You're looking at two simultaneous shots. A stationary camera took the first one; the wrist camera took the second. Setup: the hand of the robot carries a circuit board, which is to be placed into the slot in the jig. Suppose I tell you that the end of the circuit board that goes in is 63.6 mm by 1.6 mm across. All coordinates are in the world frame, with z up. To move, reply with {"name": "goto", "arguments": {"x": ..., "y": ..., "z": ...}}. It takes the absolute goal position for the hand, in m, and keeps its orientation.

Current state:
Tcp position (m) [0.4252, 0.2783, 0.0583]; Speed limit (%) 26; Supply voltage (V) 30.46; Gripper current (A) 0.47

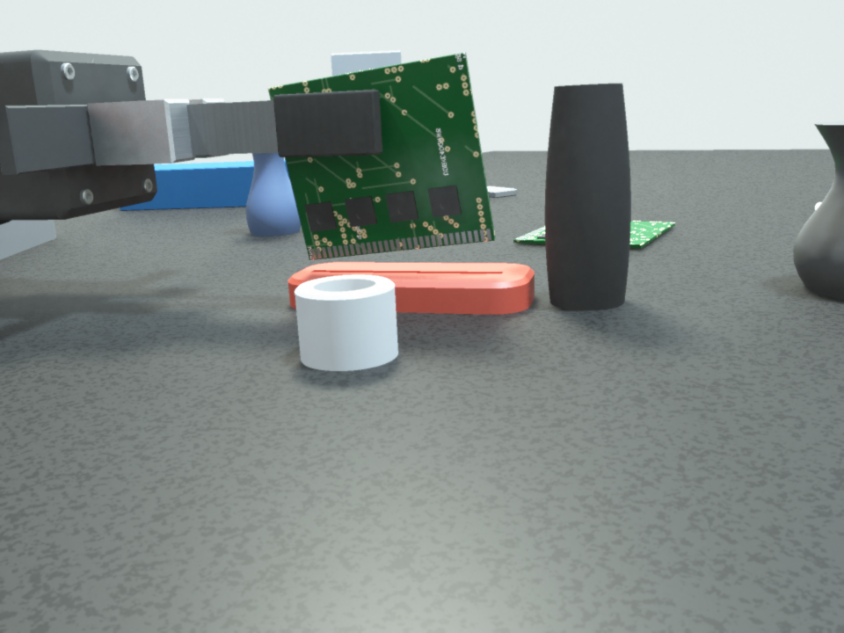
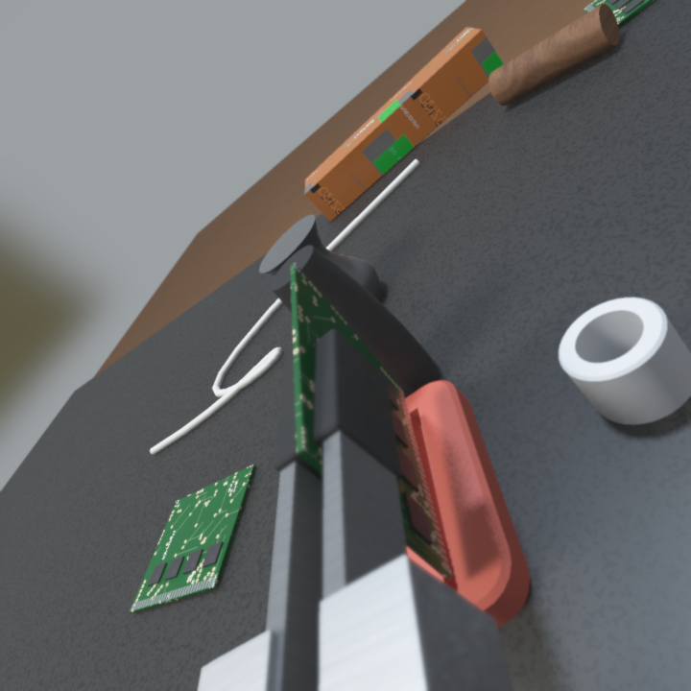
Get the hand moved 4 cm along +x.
{"name": "goto", "arguments": {"x": 0.4652, "y": 0.2783, "z": 0.0583}}
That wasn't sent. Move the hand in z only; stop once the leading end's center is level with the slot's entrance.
{"name": "goto", "arguments": {"x": 0.4252, "y": 0.2783, "z": 0.0506}}
